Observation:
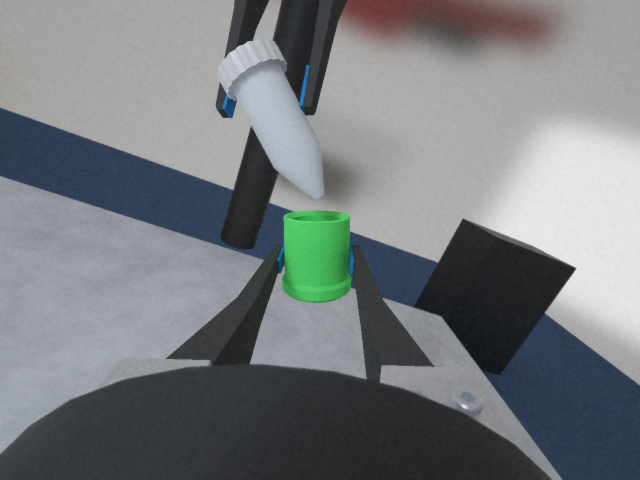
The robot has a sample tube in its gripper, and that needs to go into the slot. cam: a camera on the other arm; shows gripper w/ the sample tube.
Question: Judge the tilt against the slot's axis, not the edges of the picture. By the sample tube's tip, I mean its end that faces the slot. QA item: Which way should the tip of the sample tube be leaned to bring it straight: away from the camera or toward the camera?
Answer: The tip should be leaned 8° away from the camera.
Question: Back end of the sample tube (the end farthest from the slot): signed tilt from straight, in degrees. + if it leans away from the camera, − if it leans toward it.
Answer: 8°
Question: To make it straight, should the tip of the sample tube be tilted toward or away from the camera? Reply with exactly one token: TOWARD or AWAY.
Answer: AWAY
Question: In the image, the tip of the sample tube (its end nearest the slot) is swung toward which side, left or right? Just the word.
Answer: right
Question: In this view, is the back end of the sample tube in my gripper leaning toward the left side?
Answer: Yes
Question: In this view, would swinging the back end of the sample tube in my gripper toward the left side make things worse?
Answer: Yes
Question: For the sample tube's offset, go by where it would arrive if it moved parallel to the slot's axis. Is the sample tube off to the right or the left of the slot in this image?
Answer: The right
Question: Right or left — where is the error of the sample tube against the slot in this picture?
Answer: Right
